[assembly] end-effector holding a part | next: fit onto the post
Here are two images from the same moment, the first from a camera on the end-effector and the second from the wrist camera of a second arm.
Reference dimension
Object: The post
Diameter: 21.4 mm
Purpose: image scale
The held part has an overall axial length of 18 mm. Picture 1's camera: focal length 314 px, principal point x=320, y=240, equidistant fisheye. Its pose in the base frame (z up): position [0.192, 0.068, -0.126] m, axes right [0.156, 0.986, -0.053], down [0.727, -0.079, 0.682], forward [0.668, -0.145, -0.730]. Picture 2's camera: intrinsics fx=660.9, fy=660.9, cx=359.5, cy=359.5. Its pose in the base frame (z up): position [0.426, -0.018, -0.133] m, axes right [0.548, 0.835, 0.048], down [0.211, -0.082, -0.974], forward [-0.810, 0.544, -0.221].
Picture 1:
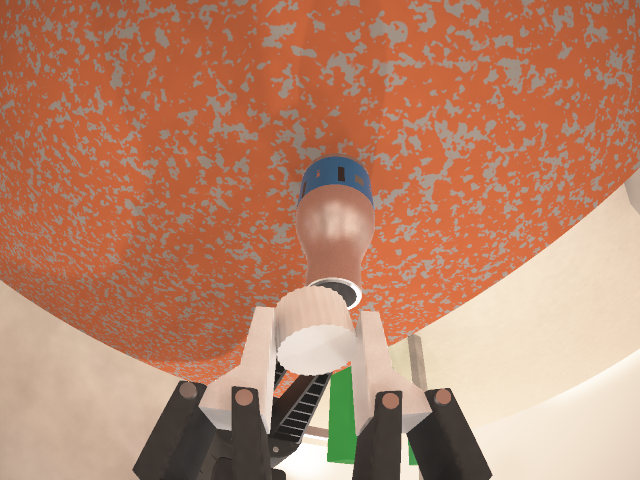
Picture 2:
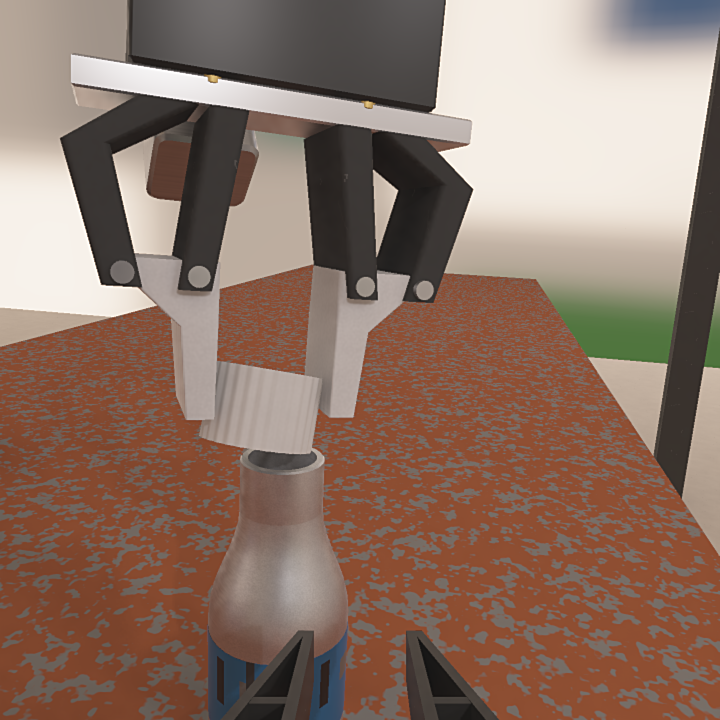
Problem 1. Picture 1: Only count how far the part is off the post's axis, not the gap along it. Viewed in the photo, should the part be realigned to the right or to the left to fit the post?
Right
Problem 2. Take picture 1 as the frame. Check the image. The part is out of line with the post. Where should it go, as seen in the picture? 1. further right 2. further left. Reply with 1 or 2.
1
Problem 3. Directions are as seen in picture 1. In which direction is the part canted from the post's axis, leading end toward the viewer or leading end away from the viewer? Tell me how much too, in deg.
11.7 degrees away
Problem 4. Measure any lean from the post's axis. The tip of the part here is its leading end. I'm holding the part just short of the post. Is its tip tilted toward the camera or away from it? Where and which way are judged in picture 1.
Away from the camera.
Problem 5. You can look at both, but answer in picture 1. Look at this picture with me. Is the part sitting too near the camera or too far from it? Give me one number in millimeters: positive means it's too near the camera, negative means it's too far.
-3.7 mm
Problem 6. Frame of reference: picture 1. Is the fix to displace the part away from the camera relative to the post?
No
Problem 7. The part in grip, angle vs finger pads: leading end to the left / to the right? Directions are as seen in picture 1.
left
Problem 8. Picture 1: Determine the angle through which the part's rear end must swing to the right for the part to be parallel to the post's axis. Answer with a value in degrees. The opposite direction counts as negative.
-12.3
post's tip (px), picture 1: x=333, y=297
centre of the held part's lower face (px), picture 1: x=310, y=313
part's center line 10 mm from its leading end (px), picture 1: x=314, y=334
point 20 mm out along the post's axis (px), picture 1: x=331, y=344
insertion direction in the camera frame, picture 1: [0.05, -0.68, 0.73]
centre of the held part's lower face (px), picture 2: x=255, y=443
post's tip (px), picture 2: x=282, y=456
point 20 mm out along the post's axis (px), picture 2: x=284, y=381
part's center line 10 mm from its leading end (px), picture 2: x=262, y=402
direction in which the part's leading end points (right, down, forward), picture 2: [-0.17, 0.98, -0.05]
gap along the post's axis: 5.7 mm
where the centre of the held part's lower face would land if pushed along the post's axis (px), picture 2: x=255, y=465
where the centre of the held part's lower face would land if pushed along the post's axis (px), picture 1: x=311, y=301
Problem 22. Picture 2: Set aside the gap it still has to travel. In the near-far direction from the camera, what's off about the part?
It's too near the camera.
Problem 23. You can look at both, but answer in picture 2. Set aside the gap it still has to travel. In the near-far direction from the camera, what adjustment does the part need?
Move it farther from the camera.
